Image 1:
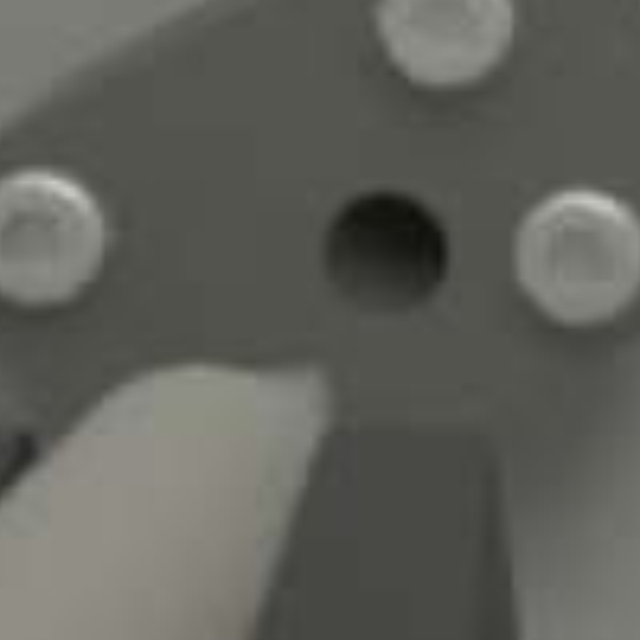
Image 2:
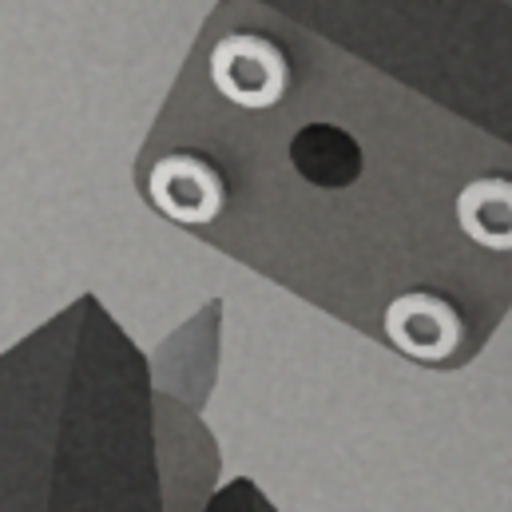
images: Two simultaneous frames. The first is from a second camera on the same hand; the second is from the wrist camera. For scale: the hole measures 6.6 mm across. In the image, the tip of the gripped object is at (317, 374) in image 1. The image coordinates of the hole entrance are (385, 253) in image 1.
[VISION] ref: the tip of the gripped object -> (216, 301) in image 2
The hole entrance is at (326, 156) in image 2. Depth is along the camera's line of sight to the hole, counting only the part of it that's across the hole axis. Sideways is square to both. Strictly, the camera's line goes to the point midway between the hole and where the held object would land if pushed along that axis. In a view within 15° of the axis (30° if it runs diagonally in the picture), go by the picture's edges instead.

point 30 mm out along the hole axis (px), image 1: (257, 435)
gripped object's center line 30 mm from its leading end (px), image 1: (111, 616)
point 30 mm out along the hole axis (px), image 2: (208, 355)
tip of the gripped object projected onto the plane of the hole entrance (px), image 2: (309, 147)
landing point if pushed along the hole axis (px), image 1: (411, 237)
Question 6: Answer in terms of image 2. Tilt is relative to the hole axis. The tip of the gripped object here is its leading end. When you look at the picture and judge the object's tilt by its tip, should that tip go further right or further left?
The tip should go further right.
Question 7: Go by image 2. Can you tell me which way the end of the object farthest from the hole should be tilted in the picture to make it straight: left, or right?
Left
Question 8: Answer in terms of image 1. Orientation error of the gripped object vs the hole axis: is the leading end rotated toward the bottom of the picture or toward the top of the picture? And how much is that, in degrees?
0 deg
